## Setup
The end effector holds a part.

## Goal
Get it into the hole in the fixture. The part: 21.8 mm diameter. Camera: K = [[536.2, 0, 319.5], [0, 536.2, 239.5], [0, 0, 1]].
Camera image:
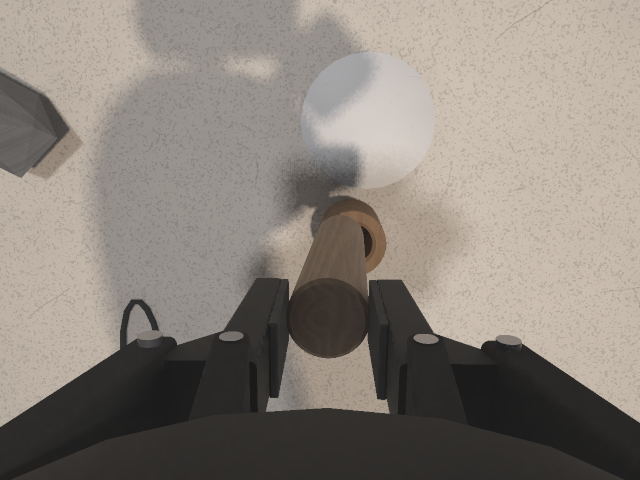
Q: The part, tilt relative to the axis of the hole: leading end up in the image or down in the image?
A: down
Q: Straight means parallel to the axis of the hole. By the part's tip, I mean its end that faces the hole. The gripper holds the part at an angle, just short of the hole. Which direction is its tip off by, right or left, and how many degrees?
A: Right, 2 degrees
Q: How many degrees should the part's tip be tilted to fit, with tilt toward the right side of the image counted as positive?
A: -2°
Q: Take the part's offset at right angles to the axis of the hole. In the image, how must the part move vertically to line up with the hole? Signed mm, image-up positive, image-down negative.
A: -19.6 mm
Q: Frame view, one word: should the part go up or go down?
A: down
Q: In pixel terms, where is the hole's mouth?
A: (352, 244)
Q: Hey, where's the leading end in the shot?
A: (339, 238)
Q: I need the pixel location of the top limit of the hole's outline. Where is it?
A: (352, 224)
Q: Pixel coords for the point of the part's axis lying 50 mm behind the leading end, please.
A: (336, 263)
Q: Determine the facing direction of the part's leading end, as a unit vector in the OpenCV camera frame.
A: [0.07, -0.19, 0.98]
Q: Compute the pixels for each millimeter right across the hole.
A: 1.7
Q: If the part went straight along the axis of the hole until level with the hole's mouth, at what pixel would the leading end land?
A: (339, 211)
